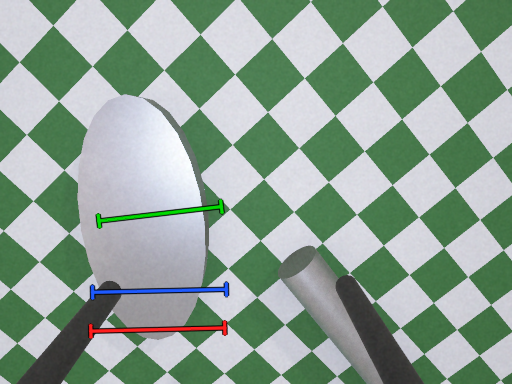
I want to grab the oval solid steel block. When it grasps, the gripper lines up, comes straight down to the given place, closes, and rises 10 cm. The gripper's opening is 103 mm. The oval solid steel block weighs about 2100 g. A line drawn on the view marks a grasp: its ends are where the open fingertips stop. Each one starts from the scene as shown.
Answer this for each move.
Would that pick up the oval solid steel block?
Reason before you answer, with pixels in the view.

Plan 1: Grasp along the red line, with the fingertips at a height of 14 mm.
Open fingertips: (90, 331) and (224, 327)
Way in: clear.
The fingers overlap it by 10 mm from their tips.
They meet a corner or a slope.
That's too steep for friction to hold.
Answer: No.

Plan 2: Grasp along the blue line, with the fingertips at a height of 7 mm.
Open fingertips: (92, 292) and (226, 289)
Way in: clear.
The fingers overlap it by 17 mm from their tips.
They meet a corner or a slope.
That's too steep for friction to hold.
Answer: No.
